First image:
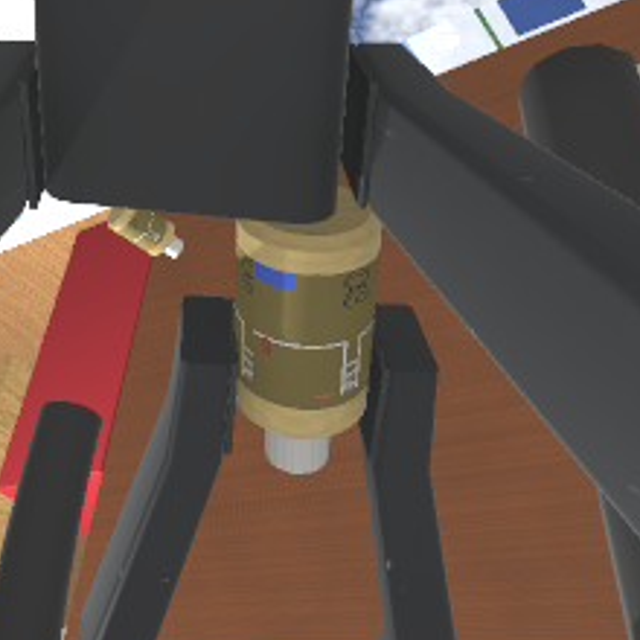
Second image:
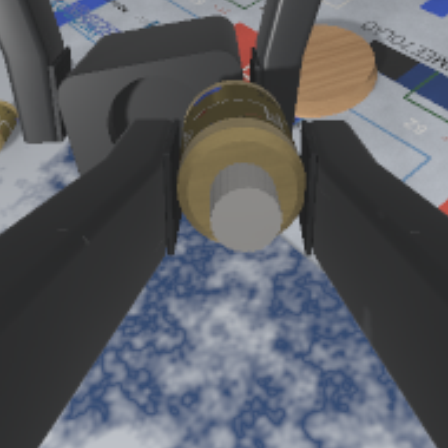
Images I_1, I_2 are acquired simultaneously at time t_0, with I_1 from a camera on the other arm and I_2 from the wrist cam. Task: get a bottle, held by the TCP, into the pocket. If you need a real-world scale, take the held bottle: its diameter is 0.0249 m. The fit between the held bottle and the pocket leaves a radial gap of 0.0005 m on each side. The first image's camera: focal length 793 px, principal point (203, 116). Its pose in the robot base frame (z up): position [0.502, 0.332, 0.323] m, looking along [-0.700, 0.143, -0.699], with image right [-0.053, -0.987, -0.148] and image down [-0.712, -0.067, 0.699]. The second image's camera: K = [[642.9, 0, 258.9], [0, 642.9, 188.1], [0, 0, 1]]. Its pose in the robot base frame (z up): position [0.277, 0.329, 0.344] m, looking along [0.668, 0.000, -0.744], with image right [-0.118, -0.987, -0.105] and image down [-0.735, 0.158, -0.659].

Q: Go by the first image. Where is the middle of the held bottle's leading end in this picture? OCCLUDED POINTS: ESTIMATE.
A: (309, 206)
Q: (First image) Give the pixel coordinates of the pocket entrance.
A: (199, 170)
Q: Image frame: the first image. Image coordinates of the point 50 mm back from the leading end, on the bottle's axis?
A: (296, 439)
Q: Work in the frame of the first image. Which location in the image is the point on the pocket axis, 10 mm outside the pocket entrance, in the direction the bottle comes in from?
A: (198, 222)
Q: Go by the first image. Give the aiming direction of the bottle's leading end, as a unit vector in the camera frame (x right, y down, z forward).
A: [0.00, -0.94, -0.34]
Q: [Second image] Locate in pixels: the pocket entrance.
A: (159, 126)
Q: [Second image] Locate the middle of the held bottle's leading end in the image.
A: (234, 127)
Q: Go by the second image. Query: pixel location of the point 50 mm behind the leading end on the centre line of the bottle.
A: (245, 214)
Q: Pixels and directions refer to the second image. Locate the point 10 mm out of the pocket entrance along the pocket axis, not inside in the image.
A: (155, 138)
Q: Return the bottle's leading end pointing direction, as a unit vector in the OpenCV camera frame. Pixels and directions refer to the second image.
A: [-0.07, -0.39, 0.92]
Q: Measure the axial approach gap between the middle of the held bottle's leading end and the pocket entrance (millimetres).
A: 6.0 mm
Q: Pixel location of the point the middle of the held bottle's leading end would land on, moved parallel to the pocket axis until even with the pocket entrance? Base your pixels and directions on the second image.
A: (233, 120)
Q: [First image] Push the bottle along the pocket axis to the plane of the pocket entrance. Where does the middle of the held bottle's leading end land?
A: (311, 174)
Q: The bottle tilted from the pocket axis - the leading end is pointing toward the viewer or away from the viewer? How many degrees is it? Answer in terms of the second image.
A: 0 degrees
